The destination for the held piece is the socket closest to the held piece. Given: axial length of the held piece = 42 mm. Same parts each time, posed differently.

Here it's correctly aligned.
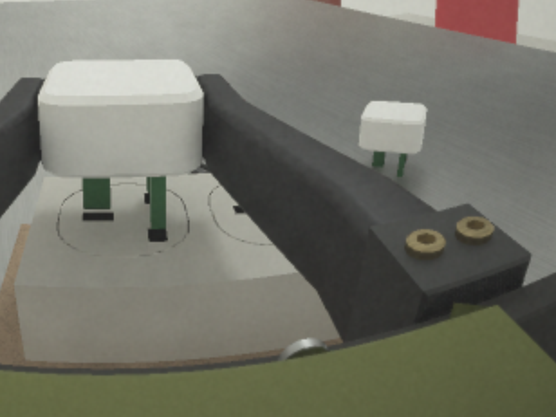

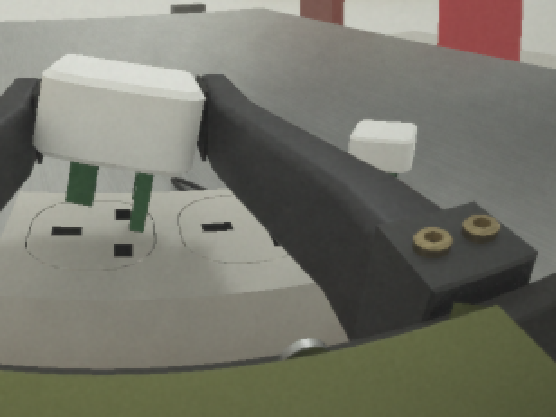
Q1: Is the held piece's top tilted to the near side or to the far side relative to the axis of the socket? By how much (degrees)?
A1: far side, 4°
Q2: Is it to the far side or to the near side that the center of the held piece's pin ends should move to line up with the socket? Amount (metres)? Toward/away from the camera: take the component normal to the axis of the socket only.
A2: far side, 0.004 m
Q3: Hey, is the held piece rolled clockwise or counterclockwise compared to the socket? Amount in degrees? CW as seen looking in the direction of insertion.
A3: clockwise, 3°
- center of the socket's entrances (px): (91, 231)
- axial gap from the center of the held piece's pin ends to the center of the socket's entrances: 0.011 m

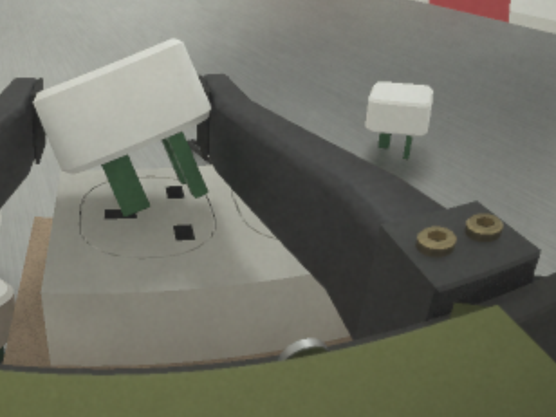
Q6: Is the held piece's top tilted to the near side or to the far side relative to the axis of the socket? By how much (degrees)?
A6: far side, 18°
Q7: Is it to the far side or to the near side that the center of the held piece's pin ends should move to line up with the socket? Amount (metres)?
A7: far side, 0.002 m
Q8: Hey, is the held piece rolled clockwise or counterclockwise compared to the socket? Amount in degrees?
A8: counterclockwise, 5°
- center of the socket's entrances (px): (146, 212)
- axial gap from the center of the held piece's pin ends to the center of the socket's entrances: 0.006 m
